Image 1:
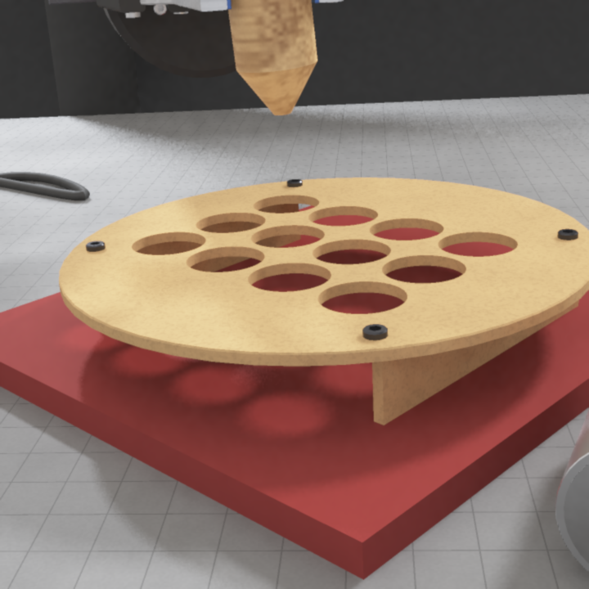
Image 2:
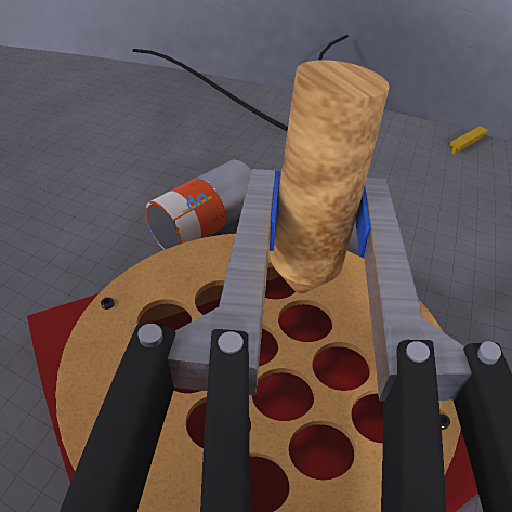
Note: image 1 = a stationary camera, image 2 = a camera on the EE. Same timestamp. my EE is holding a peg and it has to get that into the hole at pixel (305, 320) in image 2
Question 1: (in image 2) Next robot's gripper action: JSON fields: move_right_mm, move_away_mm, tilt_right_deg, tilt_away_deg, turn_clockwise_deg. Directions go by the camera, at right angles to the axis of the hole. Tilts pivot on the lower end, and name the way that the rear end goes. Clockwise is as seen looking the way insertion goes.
{"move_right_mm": 3.4, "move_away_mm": 20.7, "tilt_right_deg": -3, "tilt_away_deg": 0, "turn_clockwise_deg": 0}
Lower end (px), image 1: (282, 113)
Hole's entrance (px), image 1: (289, 276)
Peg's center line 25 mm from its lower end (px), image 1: (271, 21)
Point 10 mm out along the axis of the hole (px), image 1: (287, 241)
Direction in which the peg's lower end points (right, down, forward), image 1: [0.11, 0.92, 0.37]
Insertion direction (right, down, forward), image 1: [0.06, 0.93, 0.36]
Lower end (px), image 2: (300, 287)
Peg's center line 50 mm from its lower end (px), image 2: (327, 154)
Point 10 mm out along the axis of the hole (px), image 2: (308, 304)
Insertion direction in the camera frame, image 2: [-0.07, 0.80, 0.59]
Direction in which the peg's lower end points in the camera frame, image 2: [-0.13, 0.80, 0.59]
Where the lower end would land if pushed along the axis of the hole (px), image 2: (291, 359)
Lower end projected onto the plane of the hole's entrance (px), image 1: (291, 252)
